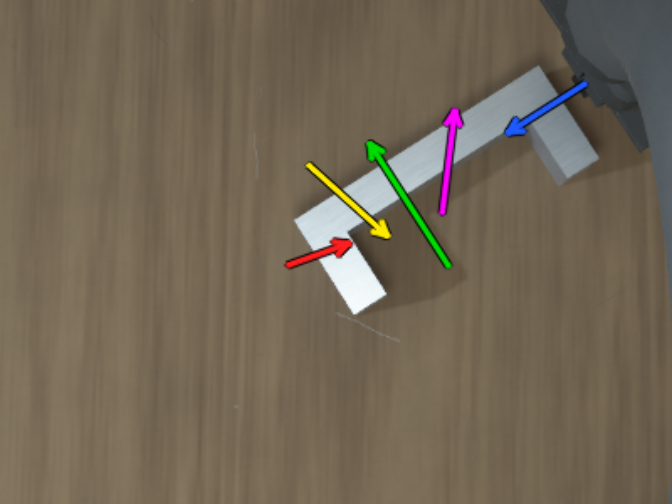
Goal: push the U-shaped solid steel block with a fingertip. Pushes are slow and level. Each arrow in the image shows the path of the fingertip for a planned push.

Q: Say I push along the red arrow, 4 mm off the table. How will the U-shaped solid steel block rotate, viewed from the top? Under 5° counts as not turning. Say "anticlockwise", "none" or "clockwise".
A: none
